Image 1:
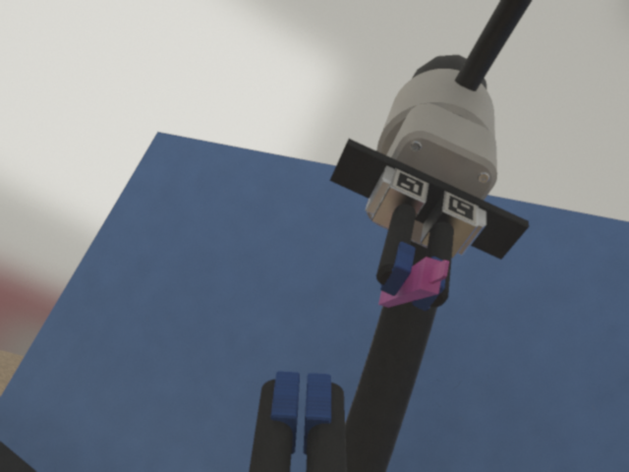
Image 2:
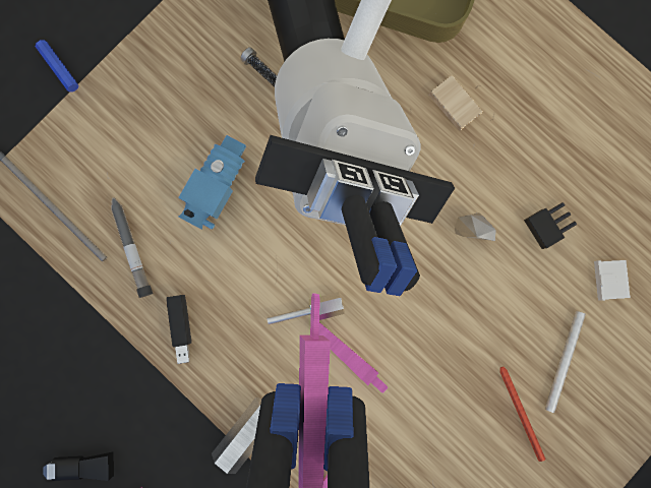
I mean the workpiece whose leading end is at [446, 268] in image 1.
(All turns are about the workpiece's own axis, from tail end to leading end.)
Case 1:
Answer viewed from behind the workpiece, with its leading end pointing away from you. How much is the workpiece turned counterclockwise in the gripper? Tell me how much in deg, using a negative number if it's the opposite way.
-9.6
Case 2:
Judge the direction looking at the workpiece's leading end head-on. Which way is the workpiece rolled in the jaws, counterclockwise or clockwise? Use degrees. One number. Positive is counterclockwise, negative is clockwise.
9.6
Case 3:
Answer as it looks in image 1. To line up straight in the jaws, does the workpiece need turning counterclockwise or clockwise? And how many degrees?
Clockwise, 9.6°
